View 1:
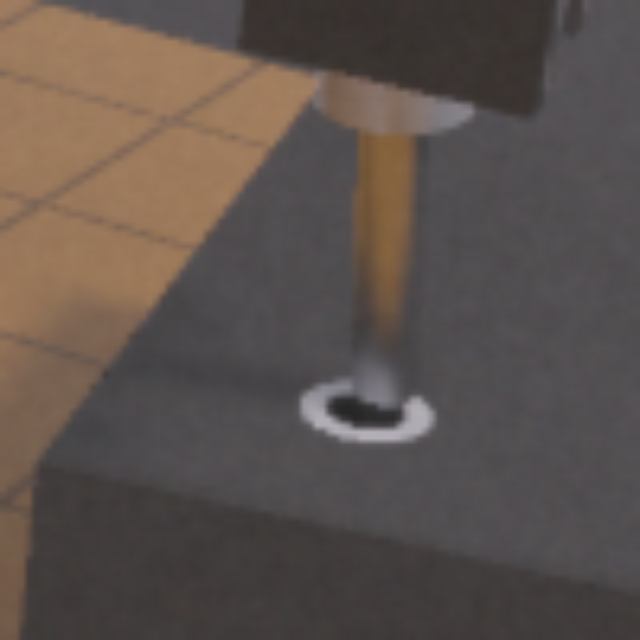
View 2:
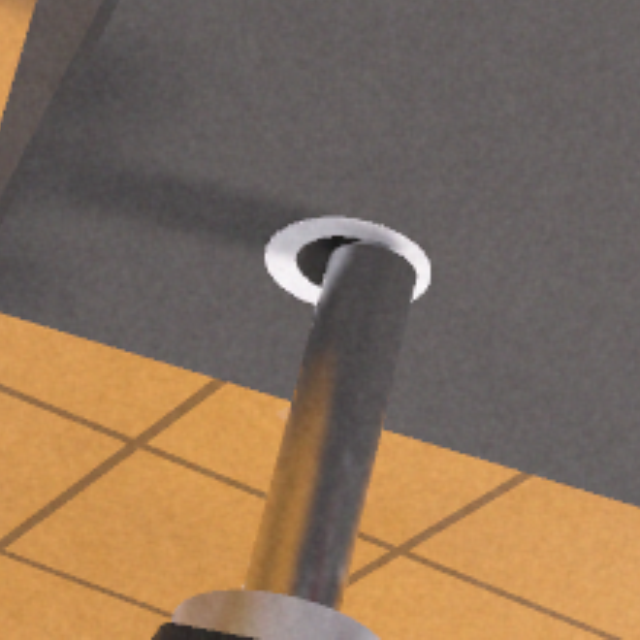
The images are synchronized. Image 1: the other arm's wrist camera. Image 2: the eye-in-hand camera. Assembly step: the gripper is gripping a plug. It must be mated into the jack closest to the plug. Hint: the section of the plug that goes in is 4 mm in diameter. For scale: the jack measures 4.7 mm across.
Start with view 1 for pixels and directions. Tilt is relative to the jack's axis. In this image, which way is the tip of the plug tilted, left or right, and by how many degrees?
Right, 4 degrees
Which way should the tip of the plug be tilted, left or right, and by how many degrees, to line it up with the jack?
Left, 4 degrees
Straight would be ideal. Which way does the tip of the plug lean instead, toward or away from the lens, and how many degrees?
Away from the lens, 2°
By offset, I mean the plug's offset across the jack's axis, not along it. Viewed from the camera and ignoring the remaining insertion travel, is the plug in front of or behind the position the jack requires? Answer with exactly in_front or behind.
behind
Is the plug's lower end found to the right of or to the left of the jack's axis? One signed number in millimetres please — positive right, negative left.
1
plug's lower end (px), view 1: (385, 398)
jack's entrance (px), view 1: (366, 411)
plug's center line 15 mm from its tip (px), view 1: (393, 153)
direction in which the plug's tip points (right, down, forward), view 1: [-0.02, 0.96, 0.27]
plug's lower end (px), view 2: (375, 258)
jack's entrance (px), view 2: (348, 265)
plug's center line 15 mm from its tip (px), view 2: (298, 570)
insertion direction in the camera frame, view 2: [0.08, -0.74, 0.67]
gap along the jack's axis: 0 mm
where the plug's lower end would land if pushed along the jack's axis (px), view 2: (376, 253)
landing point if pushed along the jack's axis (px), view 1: (385, 402)
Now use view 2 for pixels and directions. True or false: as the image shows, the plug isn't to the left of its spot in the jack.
True
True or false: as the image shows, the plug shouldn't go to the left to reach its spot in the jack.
False
